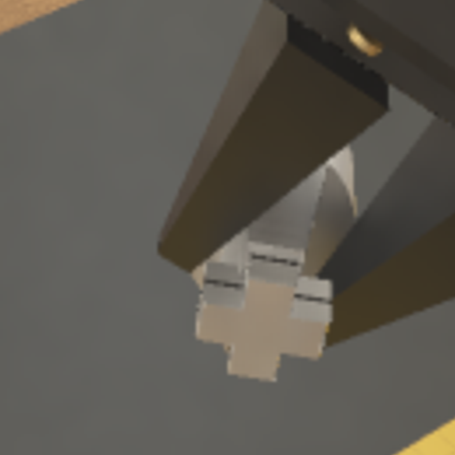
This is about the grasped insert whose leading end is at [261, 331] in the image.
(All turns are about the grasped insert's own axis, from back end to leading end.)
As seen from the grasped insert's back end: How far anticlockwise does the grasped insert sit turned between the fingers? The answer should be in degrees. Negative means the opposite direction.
-26
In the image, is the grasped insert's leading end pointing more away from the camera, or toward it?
toward
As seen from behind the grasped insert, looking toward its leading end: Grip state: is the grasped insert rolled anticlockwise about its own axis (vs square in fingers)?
no
